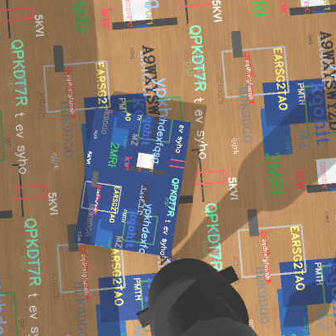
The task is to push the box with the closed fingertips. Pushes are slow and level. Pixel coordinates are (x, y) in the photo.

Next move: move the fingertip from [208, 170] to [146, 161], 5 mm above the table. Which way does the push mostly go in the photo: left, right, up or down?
left

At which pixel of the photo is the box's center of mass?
[132, 182]

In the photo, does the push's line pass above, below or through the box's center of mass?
Above it

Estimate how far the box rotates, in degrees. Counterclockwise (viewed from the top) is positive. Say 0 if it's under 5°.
26
